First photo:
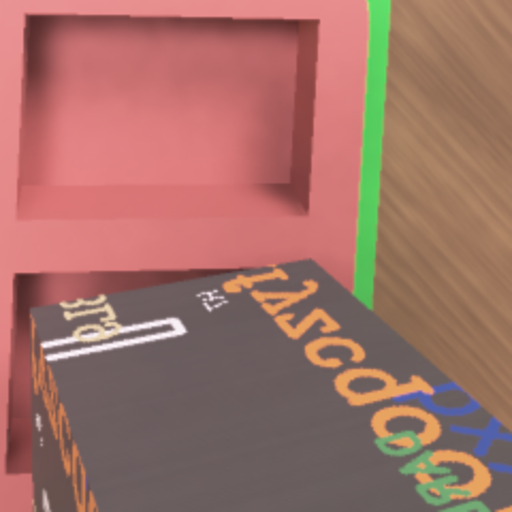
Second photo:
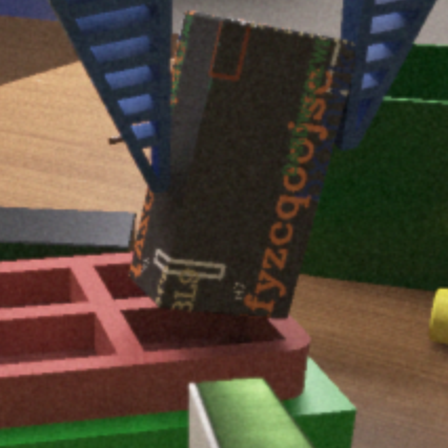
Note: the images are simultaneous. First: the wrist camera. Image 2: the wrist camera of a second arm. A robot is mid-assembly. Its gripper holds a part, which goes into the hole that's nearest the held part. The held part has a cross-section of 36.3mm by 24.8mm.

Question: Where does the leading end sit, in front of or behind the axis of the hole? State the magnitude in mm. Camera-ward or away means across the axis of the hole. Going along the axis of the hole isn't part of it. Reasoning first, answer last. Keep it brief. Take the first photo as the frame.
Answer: The first photo: leading end at [178, 379], hole at [158, 368]
The second photo: leading end at [205, 299], hole at [200, 324]
Let g be the gap along the axis, d the offset away from the first photo's camera, and s the offset to the right in the first photo
s ≈ 2.3 mm
In the first photo it looks 1.6 mm out along the axis: 0.53 g + 0.85 d - 0.01 s = 1.6
In the second photo it looks 6.8 mm out along the axis: 0.9 g - 0.37 d + 0.22 s = 6.8
Solving: g = 6.2 mm, d = -2.0 mm
Final answer: in front, 2.0 mm
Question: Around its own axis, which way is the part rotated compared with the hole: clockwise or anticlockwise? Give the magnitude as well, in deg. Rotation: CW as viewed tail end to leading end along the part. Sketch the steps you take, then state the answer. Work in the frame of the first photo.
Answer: Across its leading end, its midline runs from [36, 410] to [305, 352]
Matched to the hole, that would run from [36, 402] to [305, 359]
So it's rolled about 3° anticlockwise
Final answer: anticlockwise, 3 degrees
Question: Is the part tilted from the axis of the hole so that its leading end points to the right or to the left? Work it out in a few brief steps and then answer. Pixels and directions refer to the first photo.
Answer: Leading end at [178, 379]
20 mm back along its center line: [236, 476]
If it were straight, that would be at [198, 497]
The difference has a component of 40.9 px to the right
At about 9.8 px/mm, that's 40.9 / 9.8 = 4.2 mm
Its tail end leans asin(4.2 / 20) = 12° that way, so its leading end points to the left
Final answer: left
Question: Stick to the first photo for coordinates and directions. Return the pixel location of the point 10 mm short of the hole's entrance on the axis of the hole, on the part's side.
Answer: [164, 418]
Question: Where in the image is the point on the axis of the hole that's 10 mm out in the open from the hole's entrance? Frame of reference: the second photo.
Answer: [202, 290]
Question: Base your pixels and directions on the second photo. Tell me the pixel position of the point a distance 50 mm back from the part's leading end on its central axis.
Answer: [249, 114]
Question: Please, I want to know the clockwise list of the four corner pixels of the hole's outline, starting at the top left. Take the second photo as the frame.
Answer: [119, 309], [250, 299], [286, 339], [144, 352]
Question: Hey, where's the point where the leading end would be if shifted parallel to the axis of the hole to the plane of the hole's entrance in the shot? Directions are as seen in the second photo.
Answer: [204, 320]
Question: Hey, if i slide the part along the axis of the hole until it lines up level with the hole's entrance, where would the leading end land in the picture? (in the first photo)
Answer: [173, 351]
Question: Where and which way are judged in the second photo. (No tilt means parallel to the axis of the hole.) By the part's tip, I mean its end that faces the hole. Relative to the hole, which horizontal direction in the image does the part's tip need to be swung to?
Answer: Right
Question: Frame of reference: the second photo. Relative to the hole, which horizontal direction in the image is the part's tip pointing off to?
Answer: Left
